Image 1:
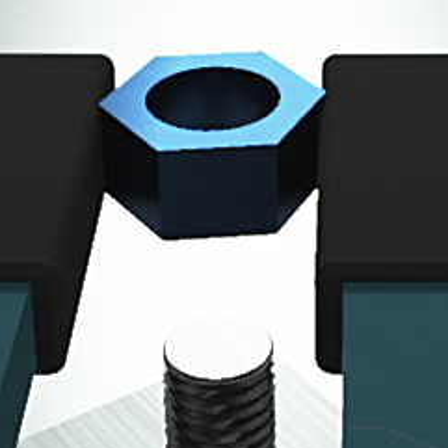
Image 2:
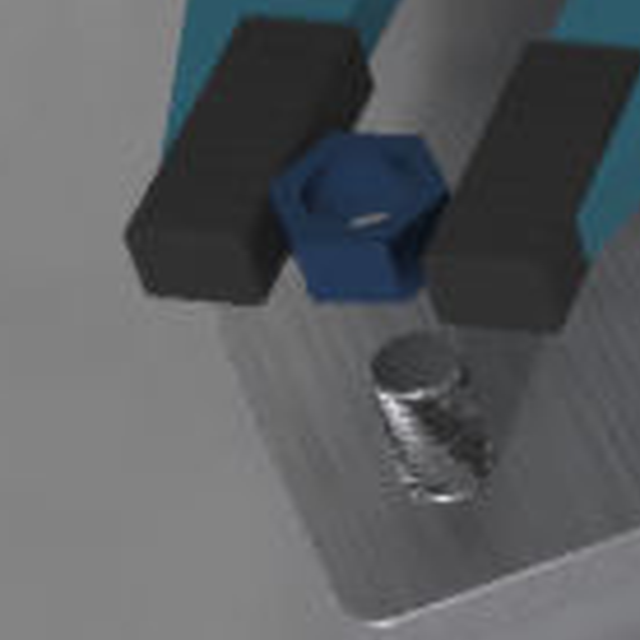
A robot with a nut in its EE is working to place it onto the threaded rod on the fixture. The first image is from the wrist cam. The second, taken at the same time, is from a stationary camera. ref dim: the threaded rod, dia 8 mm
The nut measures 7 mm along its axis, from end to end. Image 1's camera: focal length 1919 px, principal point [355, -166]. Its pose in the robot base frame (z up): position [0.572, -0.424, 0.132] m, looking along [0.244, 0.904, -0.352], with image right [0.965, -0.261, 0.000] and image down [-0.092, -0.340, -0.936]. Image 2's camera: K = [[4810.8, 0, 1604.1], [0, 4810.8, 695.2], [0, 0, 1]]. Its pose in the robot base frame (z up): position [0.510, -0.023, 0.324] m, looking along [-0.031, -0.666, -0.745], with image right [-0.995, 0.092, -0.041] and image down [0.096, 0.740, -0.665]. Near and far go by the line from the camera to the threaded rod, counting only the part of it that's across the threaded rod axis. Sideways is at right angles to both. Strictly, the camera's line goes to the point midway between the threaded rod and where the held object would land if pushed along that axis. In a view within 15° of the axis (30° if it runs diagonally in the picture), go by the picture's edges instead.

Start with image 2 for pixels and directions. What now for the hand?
It's lined up and straight, so guide it straight on.
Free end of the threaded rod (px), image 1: [218, 345]
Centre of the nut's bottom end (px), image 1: [215, 188]
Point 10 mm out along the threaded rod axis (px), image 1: [214, 219]
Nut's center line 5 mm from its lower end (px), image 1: [213, 122]
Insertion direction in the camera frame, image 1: [0.00, 0.94, 0.35]
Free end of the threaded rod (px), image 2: [414, 362]
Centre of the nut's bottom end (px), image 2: [377, 251]
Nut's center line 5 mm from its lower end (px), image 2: [363, 204]
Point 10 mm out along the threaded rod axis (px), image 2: [386, 273]
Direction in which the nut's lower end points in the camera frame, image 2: [0.04, 0.67, 0.75]
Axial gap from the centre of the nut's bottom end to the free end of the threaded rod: 12.4 mm
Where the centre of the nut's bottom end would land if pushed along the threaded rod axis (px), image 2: [413, 362]
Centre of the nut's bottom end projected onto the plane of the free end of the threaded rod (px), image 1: [220, 345]
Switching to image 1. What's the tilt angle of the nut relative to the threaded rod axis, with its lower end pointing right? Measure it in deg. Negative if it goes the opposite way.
0.0
